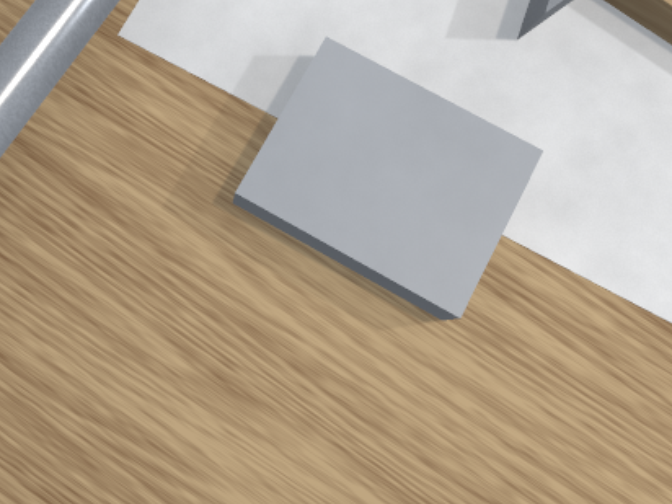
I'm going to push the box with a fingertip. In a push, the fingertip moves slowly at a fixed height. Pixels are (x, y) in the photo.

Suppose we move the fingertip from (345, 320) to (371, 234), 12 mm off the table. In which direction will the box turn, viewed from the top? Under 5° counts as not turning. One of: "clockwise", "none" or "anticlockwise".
none
